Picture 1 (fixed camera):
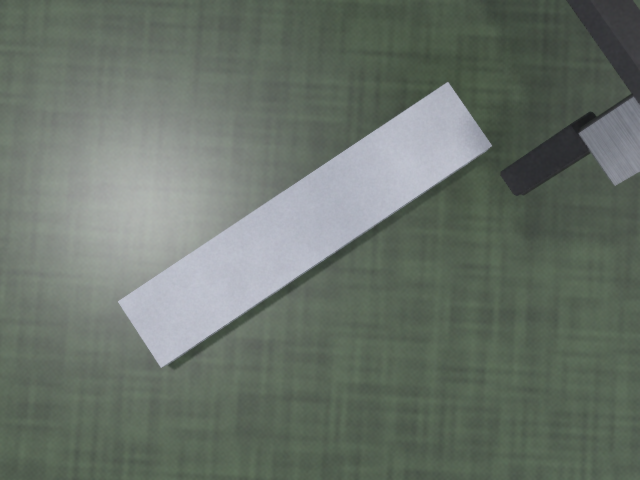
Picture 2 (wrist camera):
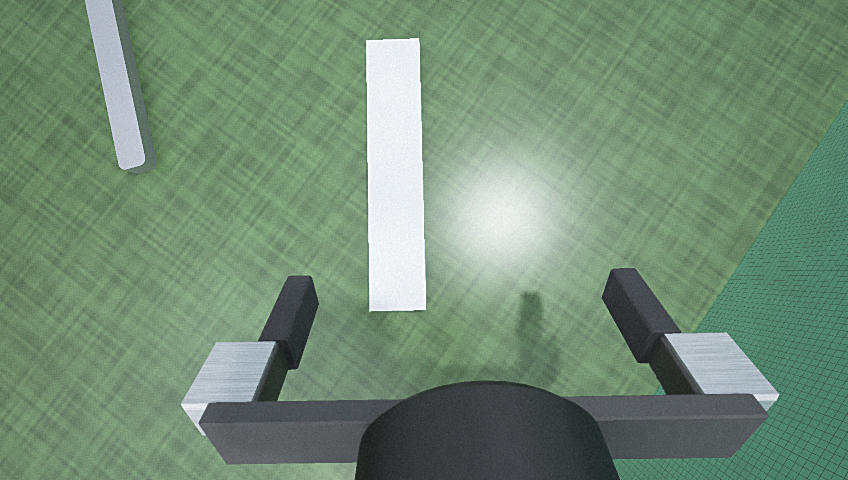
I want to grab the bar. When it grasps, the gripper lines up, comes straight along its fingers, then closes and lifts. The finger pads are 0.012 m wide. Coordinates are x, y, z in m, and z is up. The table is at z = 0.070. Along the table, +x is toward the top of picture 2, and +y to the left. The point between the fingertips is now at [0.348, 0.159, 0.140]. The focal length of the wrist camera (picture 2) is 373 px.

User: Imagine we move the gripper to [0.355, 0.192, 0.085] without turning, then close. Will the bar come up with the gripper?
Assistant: Yes.

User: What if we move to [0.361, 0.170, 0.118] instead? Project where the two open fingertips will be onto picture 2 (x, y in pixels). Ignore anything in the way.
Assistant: [307, 257] and [555, 251]

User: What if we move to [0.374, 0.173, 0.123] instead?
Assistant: [298, 226] and [551, 220]

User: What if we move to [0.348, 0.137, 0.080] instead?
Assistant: [393, 284] and [595, 280]

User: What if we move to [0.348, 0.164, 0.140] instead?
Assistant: [303, 290] and [592, 283]

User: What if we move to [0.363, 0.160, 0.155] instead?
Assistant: [302, 246] and [625, 238]

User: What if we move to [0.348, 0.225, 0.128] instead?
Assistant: [161, 288] and [423, 282]

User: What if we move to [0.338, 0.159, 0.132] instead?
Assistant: [321, 316] and [597, 311]
